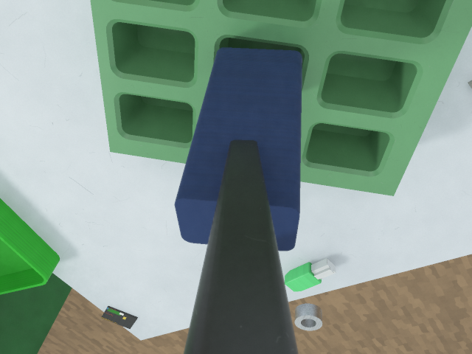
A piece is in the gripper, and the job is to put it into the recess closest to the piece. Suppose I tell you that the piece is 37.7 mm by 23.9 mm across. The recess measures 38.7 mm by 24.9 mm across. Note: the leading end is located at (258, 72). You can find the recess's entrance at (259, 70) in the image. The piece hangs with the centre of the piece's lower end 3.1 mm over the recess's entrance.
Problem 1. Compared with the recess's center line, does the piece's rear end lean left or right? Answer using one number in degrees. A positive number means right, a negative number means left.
2
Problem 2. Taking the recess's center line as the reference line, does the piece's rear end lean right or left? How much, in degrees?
Right, 2 deg
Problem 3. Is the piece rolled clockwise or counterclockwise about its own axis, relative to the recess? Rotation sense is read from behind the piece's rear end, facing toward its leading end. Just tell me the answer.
Counterclockwise
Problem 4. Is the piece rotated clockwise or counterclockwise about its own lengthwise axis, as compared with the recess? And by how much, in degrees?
Counterclockwise, 5 deg
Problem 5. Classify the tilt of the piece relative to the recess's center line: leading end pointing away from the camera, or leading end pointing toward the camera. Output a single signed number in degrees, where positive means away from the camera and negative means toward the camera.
-9
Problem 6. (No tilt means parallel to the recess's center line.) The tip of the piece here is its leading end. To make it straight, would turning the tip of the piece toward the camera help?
No
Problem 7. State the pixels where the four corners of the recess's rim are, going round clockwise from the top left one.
(219, 37), (306, 50), (295, 100), (215, 88)
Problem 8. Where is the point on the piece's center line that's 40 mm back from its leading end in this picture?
(250, 130)
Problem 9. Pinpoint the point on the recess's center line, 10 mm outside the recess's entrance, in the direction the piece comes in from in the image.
(257, 79)
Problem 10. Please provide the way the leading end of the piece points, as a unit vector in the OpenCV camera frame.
[0.12, -0.74, 0.67]
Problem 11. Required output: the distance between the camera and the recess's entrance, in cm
19.3 cm
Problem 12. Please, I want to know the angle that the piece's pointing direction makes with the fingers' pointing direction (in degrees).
10 deg
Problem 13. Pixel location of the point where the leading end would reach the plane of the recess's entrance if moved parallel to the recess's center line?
(259, 69)
